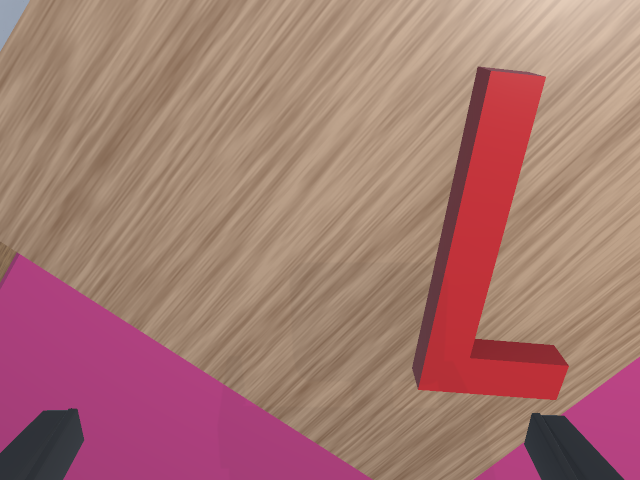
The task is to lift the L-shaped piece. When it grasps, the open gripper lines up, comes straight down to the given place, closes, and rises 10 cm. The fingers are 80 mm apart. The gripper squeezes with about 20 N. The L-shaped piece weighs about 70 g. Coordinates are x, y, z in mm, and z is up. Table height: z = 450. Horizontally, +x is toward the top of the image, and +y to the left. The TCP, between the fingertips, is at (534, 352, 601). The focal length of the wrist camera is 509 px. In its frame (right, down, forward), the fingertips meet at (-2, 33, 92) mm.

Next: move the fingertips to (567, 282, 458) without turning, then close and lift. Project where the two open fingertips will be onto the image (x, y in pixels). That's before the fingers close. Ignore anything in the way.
(383, 103) and (577, 107)

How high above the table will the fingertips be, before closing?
8 mm

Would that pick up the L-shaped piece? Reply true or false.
true
